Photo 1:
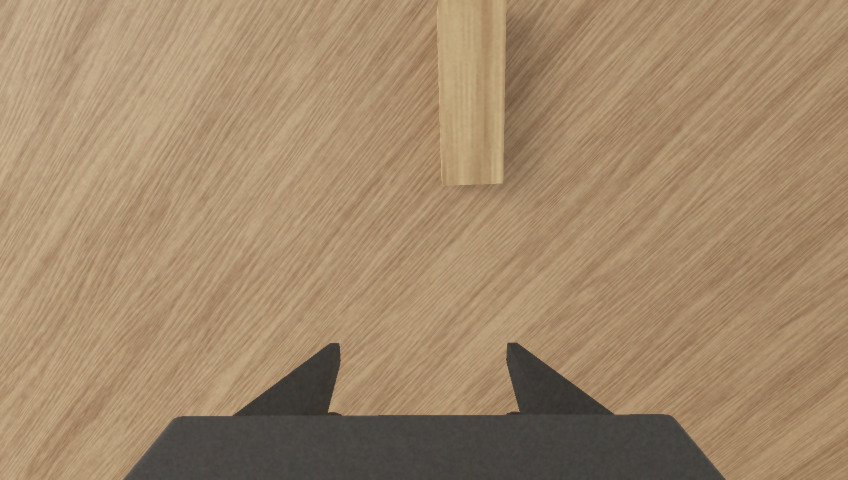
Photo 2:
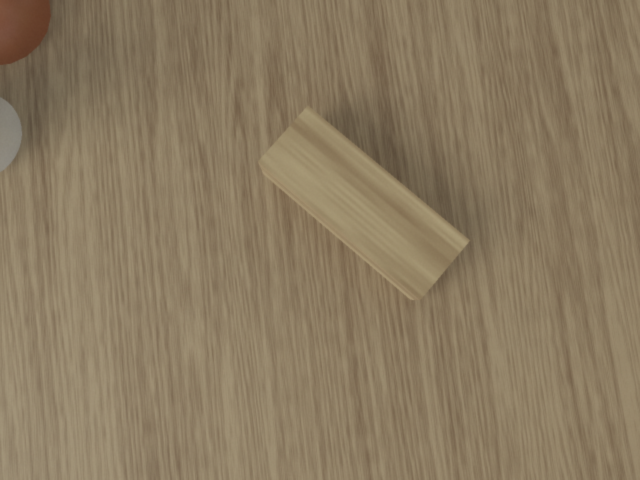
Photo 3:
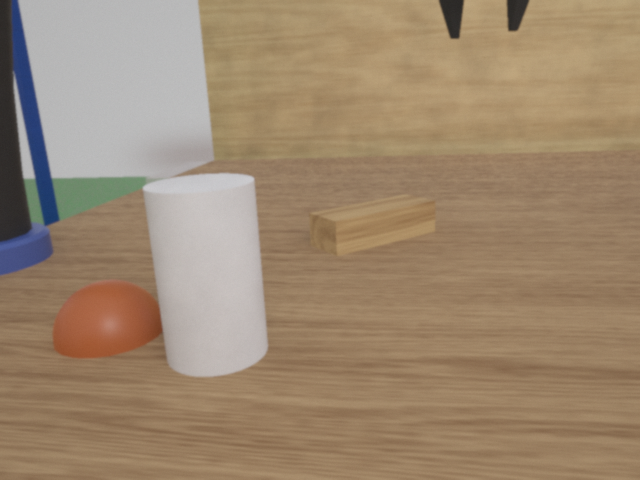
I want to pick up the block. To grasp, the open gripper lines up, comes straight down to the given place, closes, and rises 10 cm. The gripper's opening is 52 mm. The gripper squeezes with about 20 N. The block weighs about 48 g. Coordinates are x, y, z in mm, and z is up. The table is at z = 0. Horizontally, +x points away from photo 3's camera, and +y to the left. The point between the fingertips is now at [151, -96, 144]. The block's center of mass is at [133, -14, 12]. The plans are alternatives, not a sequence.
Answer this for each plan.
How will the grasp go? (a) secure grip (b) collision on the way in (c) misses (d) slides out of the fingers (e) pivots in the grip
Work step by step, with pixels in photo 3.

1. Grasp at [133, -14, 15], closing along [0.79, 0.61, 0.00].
Open fingertips: [351, 214] and [398, 225]
Their height above the table: 15 mm
Way in: clear.
The fingers overlap it by 10 mm from their tips.
Width at the pads: 34 mm
Once gripped, the pads press on it about 5° from head-on.
Weight: about 48 g
Center of mass: [374, 222], 1 mm horizontally from the middle of where it's gripped
The pads can hold that.
Answer: a

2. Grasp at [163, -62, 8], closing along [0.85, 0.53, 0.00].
Open fingertips: [407, 210] and [452, 221]
Their height above the table: 8 mm
Way in: clear.
Between the pads: nothing. They close 5 mm to the side of it.
Answer: c

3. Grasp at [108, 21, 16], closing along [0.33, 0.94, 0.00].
Open fingertips: [294, 227] and [363, 230]
Their height above the table: 16 mm
Way in: clear.
The fingers overlap it by 9 mm from their tips.
They meet a corner or a slope.
That's too steep for friction to hold.
Answer: d
